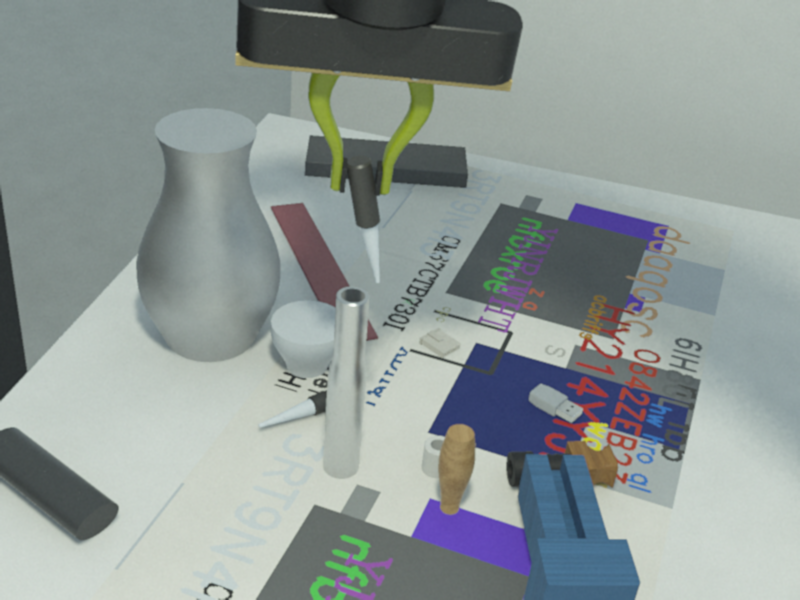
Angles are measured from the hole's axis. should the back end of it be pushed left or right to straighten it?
right
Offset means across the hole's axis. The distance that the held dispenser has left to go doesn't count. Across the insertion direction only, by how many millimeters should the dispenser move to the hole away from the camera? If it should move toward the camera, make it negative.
-8.7 mm
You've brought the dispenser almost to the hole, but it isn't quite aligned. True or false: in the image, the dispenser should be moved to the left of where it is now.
True
